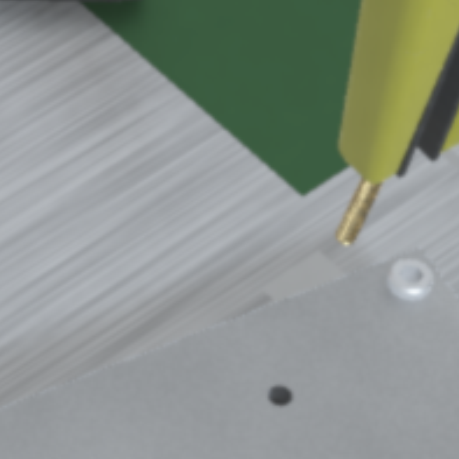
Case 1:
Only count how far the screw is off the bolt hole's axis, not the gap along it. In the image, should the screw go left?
Yes
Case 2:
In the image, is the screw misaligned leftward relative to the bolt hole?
No
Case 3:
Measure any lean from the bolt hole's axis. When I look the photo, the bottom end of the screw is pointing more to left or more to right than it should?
left
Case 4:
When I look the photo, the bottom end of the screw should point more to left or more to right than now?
right
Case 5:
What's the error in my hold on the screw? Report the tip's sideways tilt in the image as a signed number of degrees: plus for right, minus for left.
-8°
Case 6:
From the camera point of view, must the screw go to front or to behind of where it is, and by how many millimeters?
To front, 4.1 mm
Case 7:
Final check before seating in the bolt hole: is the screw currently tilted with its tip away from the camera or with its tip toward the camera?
It is tilted with its tip 5° toward the camera.
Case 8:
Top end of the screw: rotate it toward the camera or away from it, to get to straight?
Toward
